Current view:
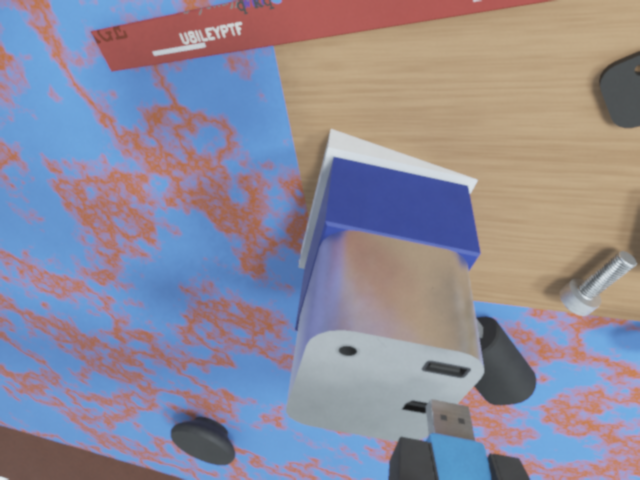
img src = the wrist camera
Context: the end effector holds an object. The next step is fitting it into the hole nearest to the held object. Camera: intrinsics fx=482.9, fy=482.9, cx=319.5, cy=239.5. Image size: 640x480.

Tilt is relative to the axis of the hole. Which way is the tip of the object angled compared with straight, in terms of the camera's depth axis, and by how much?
Away from the camera, 7.8°

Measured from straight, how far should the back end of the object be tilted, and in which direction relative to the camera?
7.8°, away from the camera

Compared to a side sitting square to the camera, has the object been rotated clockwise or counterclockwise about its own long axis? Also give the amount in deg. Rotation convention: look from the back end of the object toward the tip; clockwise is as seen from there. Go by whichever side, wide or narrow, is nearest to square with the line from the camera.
26.0° clockwise

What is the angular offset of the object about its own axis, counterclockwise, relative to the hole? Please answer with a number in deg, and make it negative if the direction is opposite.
-0.5

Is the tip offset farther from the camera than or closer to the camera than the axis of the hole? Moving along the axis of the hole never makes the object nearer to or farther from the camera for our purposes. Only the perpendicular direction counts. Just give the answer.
Farther
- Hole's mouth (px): (445, 369)
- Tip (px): (447, 406)
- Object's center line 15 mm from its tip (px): (454, 454)
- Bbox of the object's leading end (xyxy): [425, 398, 469, 414]
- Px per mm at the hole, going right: 3.3
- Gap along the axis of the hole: 11 mm
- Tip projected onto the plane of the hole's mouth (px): (443, 372)
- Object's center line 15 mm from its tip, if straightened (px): (451, 457)
